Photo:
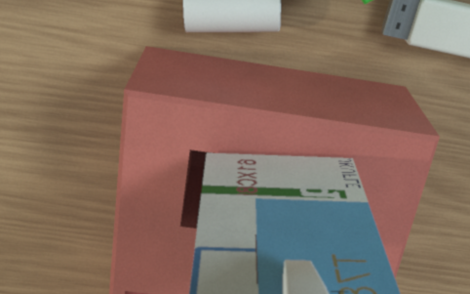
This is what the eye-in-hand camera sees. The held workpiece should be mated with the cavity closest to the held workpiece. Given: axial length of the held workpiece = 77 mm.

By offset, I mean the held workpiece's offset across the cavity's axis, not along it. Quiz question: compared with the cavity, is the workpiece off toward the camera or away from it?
Toward it
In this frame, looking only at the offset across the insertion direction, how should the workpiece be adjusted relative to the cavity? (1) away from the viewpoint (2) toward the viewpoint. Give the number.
1
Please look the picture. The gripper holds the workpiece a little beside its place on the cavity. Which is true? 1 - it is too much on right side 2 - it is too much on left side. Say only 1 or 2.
1
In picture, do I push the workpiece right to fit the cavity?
No
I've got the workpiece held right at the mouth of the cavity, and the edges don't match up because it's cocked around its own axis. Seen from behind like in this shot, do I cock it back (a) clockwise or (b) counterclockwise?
a
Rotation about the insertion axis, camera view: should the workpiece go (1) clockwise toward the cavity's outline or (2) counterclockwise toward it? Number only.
1
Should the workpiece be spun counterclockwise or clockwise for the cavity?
Clockwise
